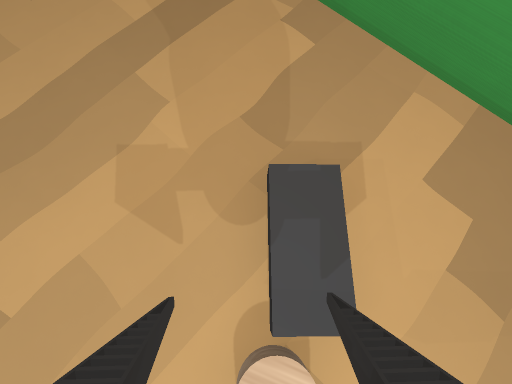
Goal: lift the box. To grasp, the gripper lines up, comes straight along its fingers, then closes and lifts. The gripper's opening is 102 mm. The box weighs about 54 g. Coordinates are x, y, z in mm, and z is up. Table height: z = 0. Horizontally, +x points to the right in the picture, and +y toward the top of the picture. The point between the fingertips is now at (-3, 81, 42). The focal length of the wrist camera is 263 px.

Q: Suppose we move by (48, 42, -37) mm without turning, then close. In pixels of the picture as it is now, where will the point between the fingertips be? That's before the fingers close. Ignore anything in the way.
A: (307, 242)

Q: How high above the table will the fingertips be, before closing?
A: 6 mm

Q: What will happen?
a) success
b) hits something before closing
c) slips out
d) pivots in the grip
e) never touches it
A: a

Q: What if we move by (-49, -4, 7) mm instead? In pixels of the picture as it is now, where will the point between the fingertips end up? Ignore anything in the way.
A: (173, 306)

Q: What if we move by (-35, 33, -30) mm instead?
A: (208, 252)

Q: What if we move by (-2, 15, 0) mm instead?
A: (248, 275)

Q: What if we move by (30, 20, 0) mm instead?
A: (294, 268)

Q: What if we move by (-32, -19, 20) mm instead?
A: (194, 337)

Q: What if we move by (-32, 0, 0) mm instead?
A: (203, 299)
